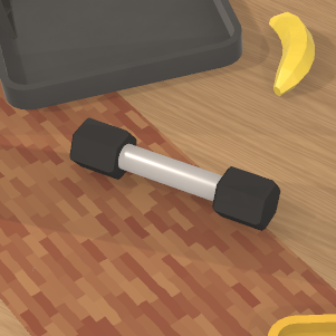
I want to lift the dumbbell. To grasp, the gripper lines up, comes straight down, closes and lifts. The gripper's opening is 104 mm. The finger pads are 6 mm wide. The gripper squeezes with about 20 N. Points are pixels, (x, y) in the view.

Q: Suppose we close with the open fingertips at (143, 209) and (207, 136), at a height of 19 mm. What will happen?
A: It's held firmly, and lifts cleanly.
